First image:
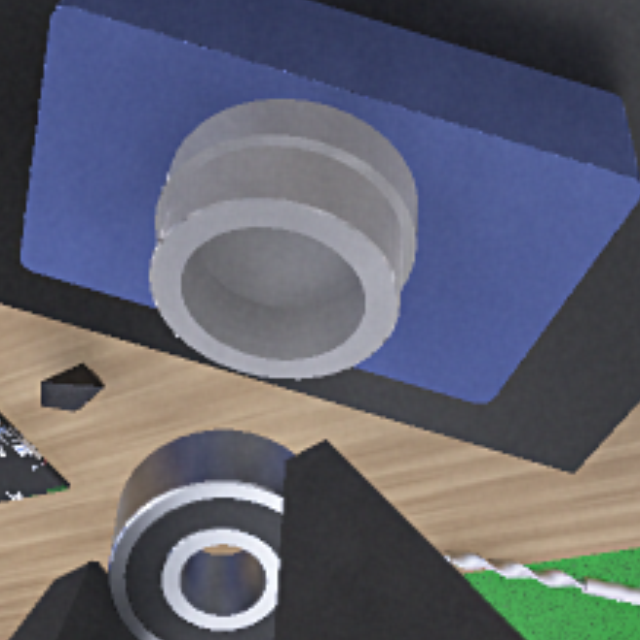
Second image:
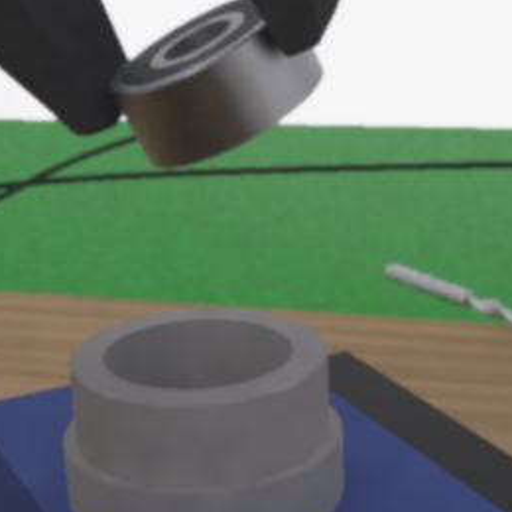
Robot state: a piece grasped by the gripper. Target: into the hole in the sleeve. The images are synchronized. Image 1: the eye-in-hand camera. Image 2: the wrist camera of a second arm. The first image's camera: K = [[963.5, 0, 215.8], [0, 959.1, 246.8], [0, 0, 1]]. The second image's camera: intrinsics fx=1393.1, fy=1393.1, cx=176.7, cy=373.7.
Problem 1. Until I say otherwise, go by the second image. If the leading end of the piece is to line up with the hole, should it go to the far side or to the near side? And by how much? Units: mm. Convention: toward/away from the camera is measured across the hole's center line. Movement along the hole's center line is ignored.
Near side, 4 mm
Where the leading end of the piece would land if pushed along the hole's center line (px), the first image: (260, 332)
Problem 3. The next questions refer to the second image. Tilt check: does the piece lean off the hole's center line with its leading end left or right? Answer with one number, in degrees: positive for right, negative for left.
24
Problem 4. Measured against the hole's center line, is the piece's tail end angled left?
Yes
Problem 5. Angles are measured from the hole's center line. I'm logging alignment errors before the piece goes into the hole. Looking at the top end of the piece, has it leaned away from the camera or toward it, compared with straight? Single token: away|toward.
toward
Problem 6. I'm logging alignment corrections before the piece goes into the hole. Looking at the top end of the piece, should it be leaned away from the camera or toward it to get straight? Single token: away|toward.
away
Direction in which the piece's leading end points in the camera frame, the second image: [0.46, 0.78, 0.42]
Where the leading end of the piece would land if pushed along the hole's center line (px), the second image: (245, 340)
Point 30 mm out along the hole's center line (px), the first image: (240, 456)
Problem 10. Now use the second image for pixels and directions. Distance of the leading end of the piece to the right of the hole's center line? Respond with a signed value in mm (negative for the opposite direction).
7
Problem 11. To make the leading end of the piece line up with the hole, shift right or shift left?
Left
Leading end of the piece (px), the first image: (222, 521)
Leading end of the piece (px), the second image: (235, 113)
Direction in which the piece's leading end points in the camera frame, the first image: [0.00, -0.34, 0.94]
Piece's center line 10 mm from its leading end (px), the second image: (203, 52)
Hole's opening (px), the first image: (271, 297)
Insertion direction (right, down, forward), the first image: [0.18, -0.66, 0.73]
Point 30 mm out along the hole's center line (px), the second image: (185, 156)
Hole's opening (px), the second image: (197, 352)
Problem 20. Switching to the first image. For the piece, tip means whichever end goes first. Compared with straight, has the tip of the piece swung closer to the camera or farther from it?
farther
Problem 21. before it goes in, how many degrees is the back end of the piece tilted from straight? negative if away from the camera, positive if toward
+24°
